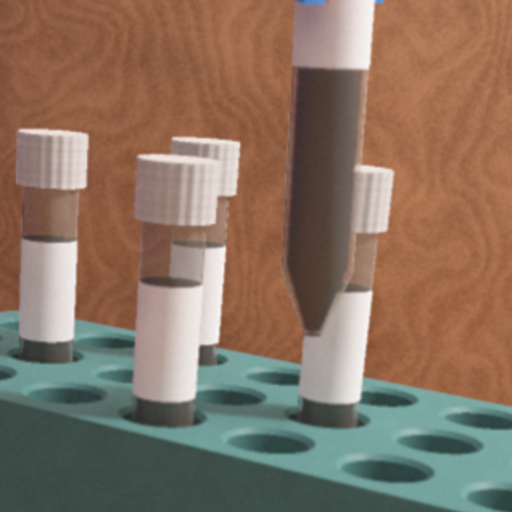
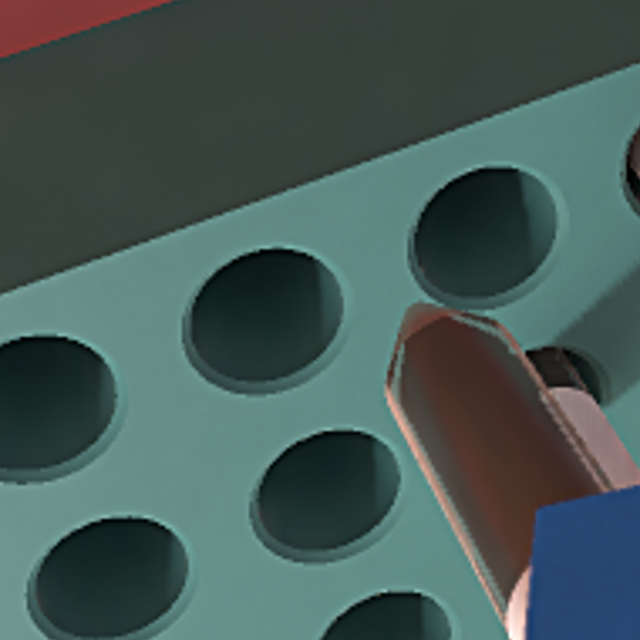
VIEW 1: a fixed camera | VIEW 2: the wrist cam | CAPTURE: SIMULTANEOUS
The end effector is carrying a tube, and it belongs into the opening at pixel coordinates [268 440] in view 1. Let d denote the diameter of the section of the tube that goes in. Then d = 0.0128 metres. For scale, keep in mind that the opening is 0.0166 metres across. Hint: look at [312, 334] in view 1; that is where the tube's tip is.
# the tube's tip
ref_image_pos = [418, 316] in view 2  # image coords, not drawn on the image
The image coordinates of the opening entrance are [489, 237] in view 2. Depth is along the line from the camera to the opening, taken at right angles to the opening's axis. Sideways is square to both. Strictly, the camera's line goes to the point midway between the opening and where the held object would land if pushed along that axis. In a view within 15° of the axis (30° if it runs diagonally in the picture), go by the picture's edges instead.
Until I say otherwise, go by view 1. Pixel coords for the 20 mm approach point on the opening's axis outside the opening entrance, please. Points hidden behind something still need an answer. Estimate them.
[277, 340]
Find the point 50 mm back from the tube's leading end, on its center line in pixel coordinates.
[332, 39]
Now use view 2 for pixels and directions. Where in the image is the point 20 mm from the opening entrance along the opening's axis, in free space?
[549, 331]
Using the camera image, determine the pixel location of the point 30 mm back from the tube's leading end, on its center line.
[520, 487]
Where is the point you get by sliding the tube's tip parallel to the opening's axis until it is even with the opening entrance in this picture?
[355, 197]
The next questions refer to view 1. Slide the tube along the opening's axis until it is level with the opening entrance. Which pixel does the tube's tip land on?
[299, 465]
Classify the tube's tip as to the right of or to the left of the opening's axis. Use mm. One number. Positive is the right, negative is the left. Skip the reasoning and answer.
6.4
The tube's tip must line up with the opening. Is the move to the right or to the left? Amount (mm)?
Left, 6.4 mm
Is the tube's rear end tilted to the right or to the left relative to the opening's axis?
Left
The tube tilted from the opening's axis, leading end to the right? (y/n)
Yes
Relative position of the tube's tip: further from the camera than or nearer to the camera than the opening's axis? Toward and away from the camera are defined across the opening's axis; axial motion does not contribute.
Nearer
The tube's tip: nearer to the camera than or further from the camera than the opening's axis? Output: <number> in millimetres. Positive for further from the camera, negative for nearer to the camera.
-15.4
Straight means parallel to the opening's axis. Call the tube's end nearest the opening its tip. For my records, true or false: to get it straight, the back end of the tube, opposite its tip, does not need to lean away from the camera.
False
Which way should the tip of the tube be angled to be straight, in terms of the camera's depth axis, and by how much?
Toward the camera, 2°
